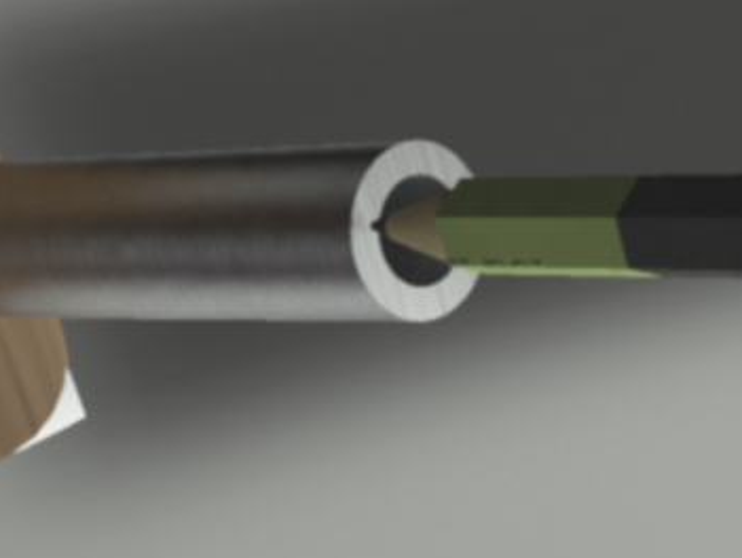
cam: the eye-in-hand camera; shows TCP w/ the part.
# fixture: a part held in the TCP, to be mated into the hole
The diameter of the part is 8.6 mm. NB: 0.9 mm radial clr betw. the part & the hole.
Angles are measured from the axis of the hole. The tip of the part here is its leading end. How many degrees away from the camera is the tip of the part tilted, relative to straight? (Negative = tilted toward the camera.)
2.2°
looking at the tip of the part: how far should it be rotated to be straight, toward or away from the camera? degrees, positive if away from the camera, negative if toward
-2.2°
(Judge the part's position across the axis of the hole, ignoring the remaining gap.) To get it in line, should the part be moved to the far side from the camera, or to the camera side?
To the far side from the camera, 6.7 mm.
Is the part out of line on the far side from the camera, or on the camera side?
On the camera side, 6.7 mm.
